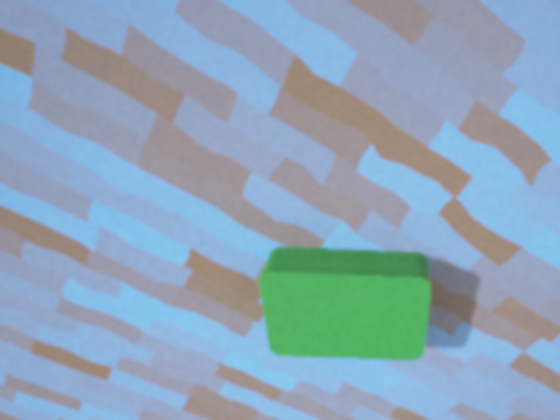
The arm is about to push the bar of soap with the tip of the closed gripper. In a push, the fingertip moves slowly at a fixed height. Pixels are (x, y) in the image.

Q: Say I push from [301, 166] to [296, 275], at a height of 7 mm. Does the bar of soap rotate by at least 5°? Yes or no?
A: Yes
